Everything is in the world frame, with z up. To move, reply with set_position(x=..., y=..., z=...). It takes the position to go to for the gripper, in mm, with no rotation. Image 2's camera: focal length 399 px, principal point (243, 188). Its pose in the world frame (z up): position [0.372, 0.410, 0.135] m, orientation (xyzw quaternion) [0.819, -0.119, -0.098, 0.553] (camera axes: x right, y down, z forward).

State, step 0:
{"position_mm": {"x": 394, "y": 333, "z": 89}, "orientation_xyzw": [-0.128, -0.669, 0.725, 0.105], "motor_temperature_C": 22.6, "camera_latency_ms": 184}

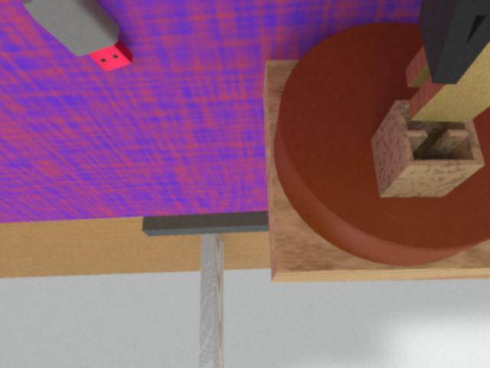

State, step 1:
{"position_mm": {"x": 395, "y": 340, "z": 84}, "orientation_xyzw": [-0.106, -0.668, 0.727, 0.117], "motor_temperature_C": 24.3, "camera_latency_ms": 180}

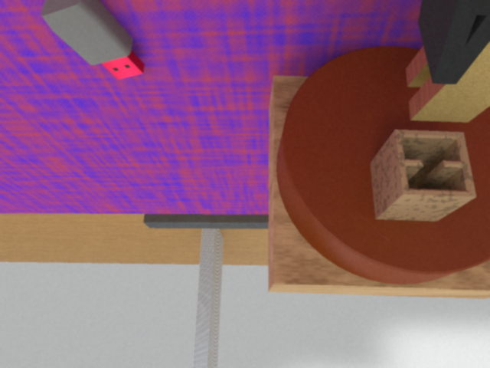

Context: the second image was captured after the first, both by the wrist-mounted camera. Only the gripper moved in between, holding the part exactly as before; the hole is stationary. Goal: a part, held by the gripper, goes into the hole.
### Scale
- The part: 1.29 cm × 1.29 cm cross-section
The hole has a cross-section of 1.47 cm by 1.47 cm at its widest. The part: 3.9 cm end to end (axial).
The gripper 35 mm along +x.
set_position(x=430, y=340, z=84)
